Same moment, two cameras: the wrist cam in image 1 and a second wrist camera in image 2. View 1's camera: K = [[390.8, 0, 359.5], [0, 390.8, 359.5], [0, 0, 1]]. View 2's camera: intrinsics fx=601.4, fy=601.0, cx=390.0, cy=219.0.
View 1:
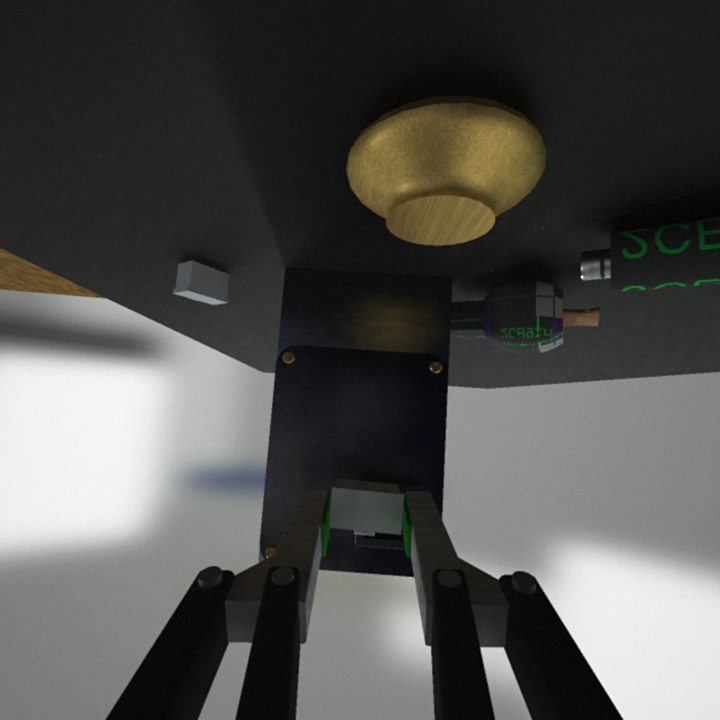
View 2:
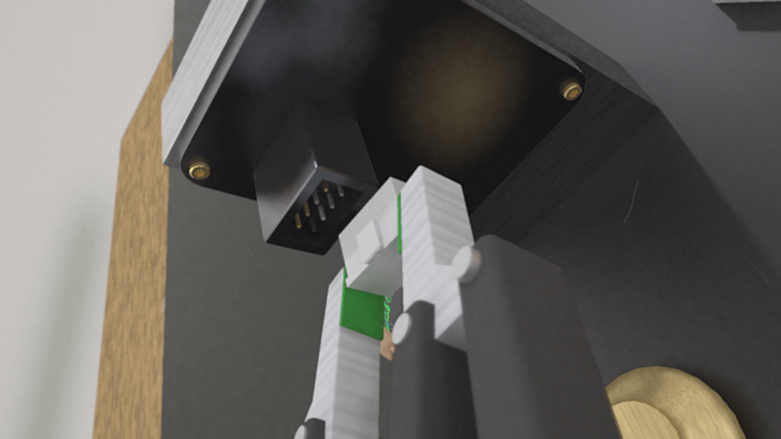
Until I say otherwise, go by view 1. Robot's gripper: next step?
Move the gripped wire connector 10 mm right and 10 mm down in the image. Then slide it straight in.

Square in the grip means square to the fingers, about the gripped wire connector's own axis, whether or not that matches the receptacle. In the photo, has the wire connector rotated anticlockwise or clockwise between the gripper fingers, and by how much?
It has rotated 5.2° clockwise between the fingers.

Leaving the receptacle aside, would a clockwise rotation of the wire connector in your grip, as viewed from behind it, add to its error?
Yes
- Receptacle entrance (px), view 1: (393, 523)
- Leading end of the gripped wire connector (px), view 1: (365, 498)
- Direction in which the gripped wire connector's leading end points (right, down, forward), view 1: [0.00, 0.09, 1.00]
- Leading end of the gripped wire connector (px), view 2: (383, 213)
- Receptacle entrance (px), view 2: (321, 215)
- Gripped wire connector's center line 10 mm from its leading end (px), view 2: (393, 247)
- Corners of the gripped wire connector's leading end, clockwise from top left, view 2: (390, 176), (429, 191), (377, 246), (338, 234)
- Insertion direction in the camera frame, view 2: [-0.25, -0.72, 0.64]
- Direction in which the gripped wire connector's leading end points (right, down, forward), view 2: [-0.23, -0.73, 0.64]
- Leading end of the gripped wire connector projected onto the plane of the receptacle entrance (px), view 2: (376, 195)
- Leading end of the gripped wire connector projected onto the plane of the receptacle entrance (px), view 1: (365, 494)
